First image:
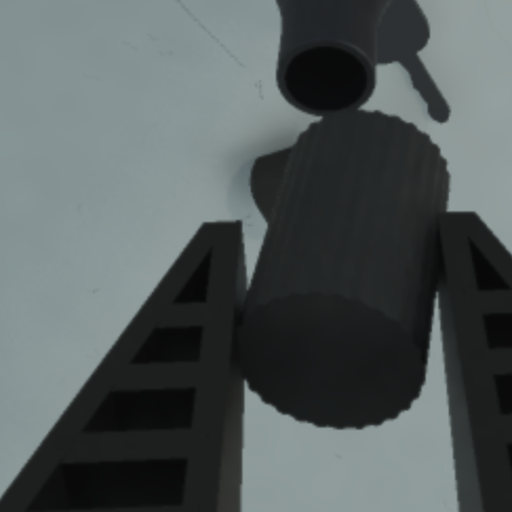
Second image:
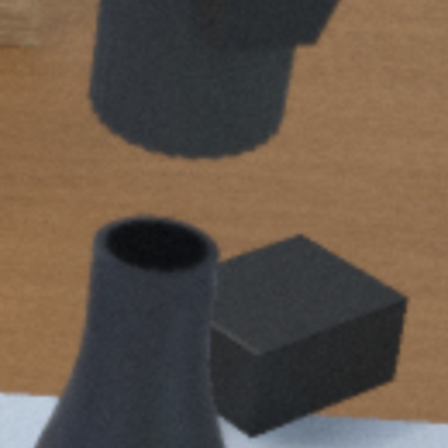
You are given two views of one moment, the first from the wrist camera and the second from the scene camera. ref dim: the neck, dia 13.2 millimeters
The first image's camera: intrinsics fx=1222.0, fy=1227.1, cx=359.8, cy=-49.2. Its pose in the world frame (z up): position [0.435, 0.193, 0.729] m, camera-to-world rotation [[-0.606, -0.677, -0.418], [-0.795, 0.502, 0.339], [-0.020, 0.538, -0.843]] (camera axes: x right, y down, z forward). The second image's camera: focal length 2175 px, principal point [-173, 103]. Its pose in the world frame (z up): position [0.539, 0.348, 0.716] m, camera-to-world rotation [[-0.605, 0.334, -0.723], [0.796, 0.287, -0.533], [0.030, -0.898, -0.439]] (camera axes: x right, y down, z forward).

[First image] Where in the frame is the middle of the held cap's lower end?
[368, 174]

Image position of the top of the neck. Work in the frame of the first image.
[326, 79]

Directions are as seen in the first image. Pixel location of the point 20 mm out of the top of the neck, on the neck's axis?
[318, 186]

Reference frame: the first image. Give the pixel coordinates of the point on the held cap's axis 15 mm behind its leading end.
[349, 262]

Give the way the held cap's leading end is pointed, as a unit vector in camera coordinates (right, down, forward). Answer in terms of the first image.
[0.15, -0.50, 0.85]

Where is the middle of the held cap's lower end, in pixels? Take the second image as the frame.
[185, 104]

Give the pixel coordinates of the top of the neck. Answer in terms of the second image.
[156, 245]

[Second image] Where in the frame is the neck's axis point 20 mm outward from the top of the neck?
[175, 71]

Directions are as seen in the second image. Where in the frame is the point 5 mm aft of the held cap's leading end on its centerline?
[191, 64]

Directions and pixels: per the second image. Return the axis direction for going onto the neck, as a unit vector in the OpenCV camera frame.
[-0.03, 0.90, 0.44]

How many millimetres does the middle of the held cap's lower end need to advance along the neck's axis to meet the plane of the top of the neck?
13 mm

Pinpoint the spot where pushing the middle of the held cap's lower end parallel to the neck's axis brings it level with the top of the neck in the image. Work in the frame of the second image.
[172, 214]

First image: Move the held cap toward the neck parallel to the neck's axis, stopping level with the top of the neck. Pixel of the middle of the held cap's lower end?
[370, 106]

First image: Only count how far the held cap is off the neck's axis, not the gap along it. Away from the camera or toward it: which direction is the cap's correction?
Toward the camera.

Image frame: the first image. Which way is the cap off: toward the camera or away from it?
Away from the camera, 4 mm.

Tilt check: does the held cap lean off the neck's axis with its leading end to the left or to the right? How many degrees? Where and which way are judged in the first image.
7° right

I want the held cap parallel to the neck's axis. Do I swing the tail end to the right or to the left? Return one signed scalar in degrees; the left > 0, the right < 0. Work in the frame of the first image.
-7
